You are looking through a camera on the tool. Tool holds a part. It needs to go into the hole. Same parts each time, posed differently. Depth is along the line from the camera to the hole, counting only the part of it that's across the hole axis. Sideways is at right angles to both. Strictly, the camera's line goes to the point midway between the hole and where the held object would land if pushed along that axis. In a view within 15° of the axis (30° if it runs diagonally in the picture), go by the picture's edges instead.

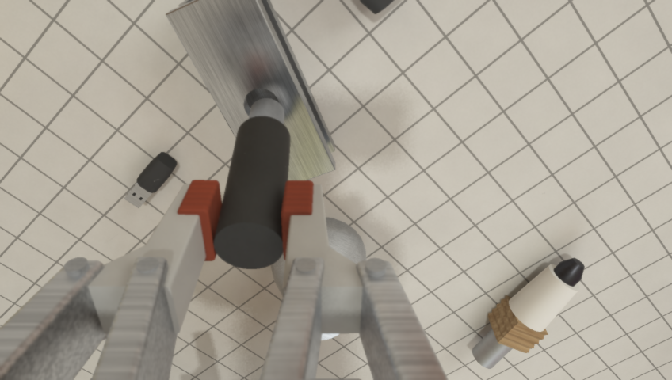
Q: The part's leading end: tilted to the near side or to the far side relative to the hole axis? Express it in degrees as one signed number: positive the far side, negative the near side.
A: -9
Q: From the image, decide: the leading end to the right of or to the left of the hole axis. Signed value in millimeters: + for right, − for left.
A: 3
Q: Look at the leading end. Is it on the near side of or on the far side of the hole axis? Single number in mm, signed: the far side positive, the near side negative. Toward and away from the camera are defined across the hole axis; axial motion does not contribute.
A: 1

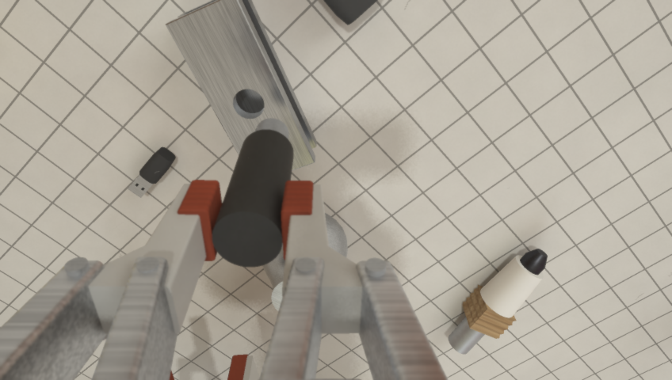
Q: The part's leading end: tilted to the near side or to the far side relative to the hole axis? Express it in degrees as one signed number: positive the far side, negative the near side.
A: -1
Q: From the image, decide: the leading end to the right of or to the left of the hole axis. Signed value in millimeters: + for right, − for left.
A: 13

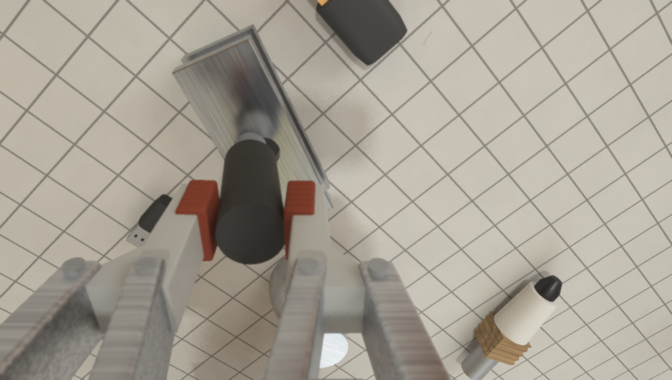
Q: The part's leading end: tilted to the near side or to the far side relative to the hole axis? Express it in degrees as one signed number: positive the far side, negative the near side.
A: 7
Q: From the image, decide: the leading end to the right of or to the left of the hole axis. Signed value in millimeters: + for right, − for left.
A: -5
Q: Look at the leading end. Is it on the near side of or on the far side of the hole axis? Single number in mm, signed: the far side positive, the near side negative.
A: -2

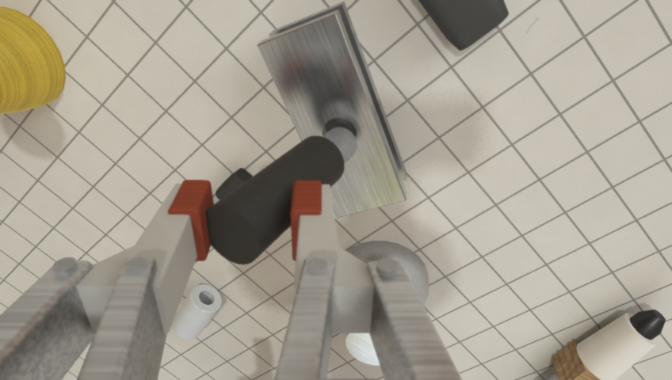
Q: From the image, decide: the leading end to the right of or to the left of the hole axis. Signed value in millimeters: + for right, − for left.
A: 2
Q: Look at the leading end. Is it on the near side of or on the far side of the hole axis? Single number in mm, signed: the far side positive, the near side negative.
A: 1

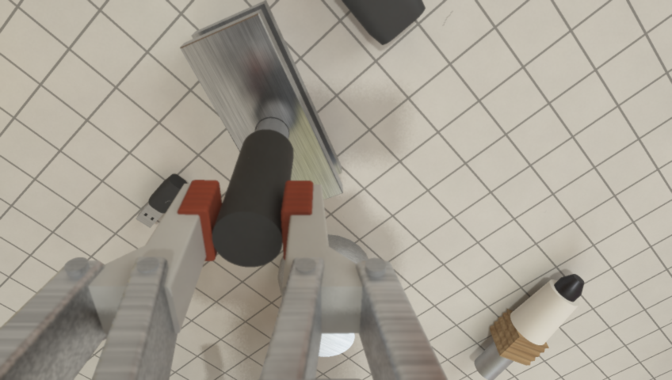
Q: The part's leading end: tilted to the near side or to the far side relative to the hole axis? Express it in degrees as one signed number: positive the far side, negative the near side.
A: 0
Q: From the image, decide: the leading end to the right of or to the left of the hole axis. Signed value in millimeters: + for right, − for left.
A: 0
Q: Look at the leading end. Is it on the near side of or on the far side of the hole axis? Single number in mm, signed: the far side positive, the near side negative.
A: 0

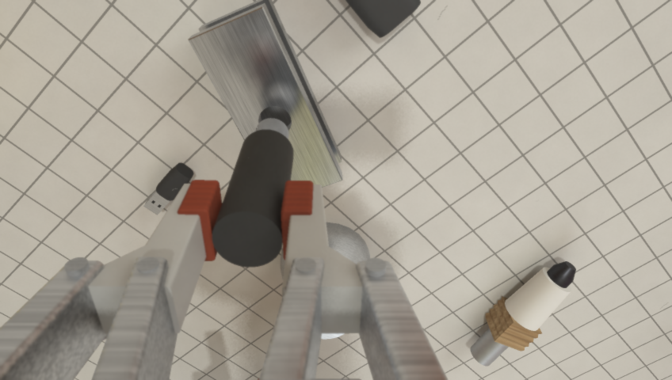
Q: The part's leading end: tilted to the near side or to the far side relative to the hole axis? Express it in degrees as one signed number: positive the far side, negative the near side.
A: 0
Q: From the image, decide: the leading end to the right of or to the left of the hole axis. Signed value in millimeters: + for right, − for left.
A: 0
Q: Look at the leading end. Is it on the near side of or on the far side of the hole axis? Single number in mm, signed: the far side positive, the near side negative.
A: 0

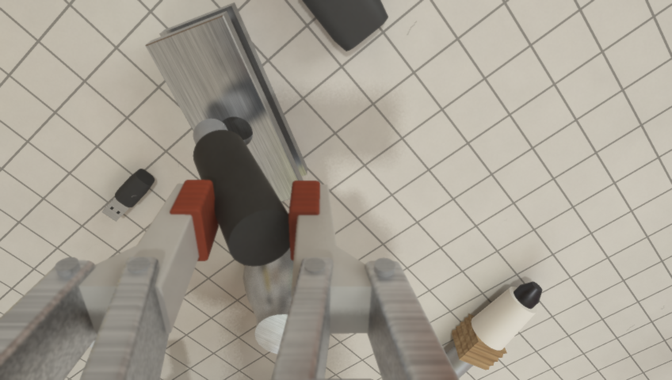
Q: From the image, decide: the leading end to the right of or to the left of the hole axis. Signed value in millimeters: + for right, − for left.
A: -9

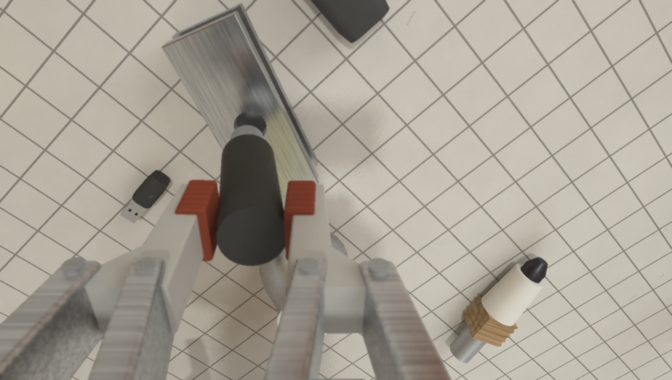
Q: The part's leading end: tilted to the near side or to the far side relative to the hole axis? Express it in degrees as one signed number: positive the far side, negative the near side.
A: 4
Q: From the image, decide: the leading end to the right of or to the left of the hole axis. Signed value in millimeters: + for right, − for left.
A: 0
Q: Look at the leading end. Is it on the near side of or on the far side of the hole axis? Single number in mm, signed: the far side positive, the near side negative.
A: 0
